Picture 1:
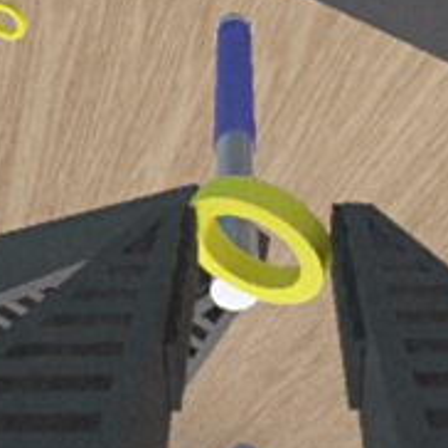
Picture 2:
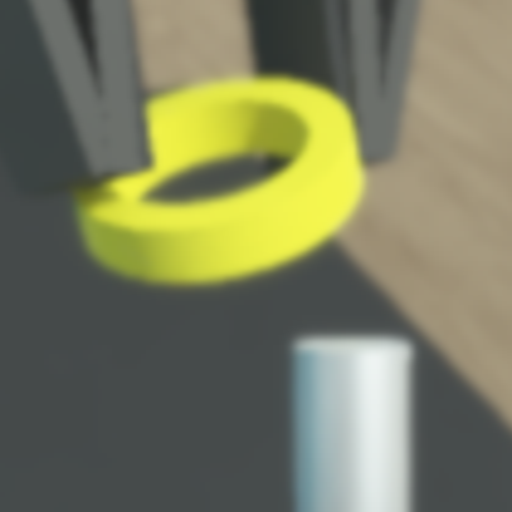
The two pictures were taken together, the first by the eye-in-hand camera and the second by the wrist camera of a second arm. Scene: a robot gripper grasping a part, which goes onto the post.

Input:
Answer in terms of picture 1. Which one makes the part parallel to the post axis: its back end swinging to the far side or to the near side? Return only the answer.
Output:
Near side

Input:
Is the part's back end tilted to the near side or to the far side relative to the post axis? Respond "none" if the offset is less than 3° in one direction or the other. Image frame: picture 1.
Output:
Far side

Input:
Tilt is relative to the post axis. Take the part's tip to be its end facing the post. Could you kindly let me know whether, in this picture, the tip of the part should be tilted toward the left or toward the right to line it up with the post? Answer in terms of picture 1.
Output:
The tip should be tilted toward the left.

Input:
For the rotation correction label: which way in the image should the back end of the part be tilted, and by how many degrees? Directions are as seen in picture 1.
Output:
Right, 26°

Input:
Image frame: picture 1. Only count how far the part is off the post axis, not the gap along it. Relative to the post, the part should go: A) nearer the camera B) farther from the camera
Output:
B

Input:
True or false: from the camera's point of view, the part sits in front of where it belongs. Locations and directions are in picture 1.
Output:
True

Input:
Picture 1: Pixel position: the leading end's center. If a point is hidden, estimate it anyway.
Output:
[263, 230]

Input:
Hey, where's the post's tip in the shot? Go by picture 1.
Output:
[235, 291]

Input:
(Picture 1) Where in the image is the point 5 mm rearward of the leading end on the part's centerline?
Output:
[251, 251]

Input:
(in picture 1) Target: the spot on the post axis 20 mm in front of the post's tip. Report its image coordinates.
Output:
[236, 365]

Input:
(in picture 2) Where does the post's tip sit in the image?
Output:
[351, 345]

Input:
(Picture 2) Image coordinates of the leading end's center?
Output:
[222, 204]

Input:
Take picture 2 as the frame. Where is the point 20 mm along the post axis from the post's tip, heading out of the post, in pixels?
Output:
[351, 91]

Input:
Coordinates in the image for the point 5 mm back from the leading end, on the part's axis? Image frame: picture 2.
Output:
[211, 155]

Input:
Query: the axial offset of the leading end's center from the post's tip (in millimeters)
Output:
10.7

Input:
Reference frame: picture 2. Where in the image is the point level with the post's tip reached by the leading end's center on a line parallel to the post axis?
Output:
[225, 320]

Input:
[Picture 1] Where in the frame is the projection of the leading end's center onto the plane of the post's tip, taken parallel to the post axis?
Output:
[262, 194]

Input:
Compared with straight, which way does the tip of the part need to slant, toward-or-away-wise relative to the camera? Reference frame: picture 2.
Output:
Toward the camera

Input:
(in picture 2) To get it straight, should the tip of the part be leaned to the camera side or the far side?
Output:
Lean it 28° to the camera side.
